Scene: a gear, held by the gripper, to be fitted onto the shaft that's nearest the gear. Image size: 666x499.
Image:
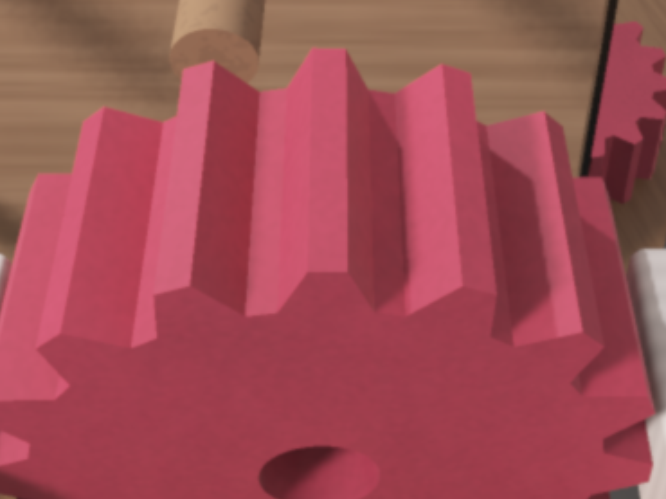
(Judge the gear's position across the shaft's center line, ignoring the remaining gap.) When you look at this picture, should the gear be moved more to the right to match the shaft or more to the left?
left
